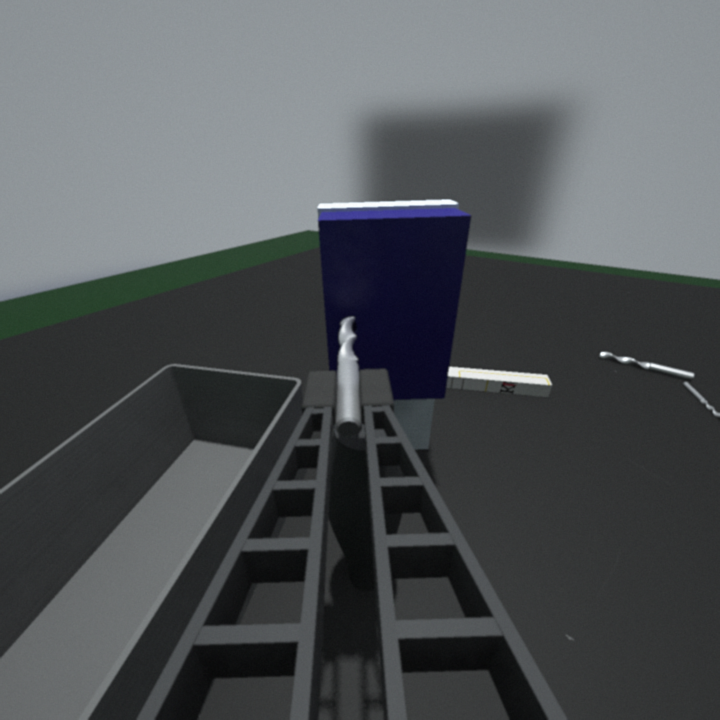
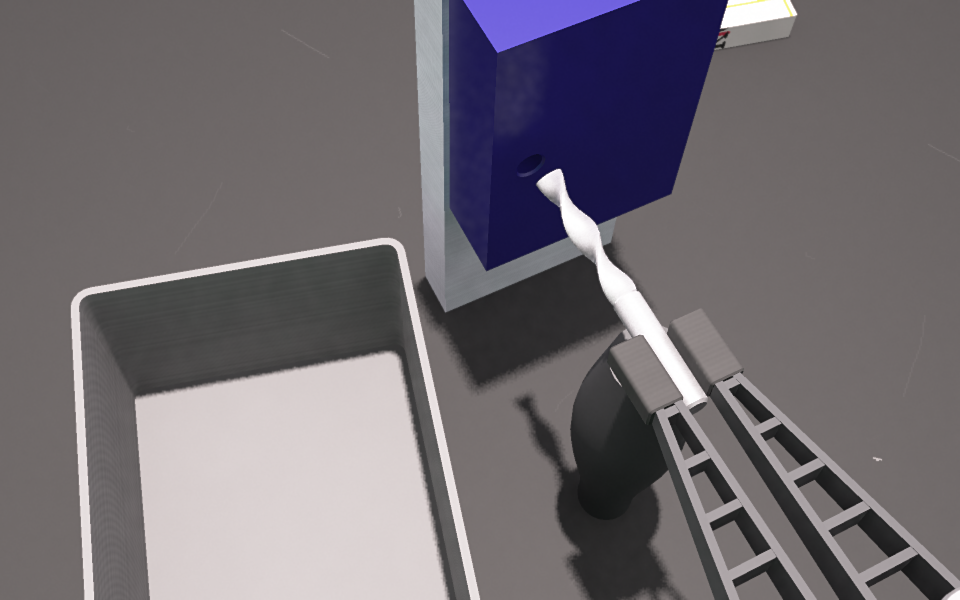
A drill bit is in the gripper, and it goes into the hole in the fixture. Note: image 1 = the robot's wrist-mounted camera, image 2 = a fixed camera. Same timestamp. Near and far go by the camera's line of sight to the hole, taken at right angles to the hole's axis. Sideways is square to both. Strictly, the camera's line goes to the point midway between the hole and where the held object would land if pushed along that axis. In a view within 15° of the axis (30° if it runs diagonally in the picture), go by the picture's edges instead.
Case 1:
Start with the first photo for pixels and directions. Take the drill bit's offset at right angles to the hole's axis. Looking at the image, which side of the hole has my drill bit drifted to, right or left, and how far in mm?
Left, 1 mm
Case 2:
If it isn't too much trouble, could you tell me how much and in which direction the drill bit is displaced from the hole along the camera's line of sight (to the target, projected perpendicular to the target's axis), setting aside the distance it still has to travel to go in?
8 mm toward the camera
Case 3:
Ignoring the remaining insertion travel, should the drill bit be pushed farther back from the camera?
Yes.
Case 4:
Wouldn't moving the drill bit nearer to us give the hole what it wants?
No
